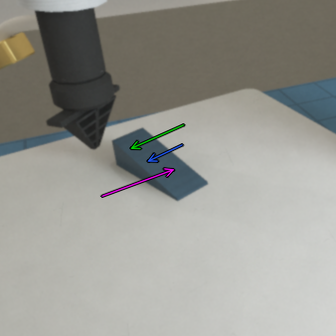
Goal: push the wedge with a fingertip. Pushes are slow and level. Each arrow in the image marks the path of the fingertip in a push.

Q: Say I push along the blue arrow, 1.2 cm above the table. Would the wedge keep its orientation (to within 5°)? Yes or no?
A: Yes
